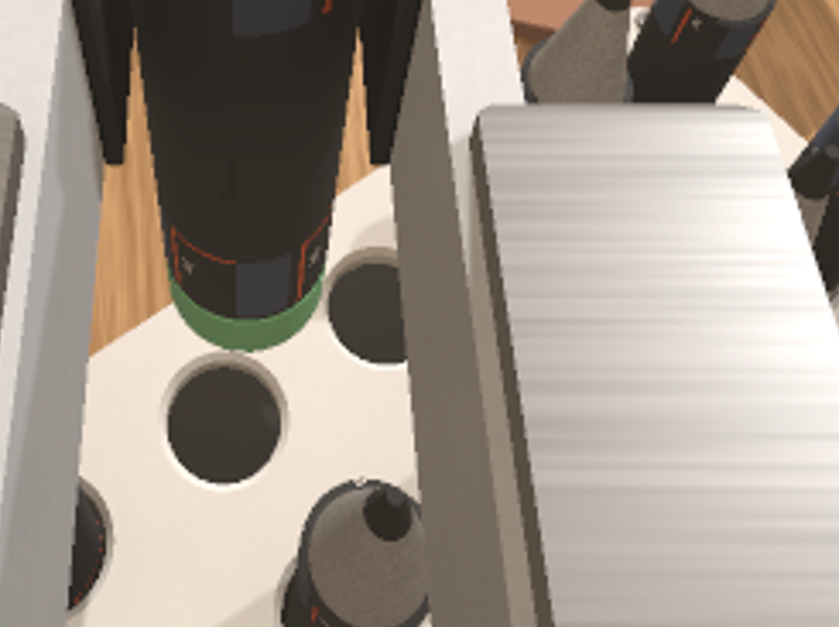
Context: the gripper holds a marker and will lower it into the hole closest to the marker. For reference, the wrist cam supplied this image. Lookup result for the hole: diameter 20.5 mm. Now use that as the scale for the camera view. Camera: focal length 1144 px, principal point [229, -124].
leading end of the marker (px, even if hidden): [245, 275]
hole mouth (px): [223, 418]
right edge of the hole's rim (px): [281, 418]
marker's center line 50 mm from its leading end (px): [246, 49]
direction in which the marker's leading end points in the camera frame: [0.01, 0.65, 0.76]
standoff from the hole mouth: 83 mm
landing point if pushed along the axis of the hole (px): [246, 459]

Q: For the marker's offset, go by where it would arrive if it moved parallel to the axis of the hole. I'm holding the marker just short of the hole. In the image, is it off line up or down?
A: down

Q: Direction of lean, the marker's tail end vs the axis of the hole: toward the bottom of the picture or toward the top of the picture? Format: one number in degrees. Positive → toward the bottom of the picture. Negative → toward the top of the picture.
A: 0

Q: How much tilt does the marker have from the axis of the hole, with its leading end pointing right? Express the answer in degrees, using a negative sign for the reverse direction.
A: 0
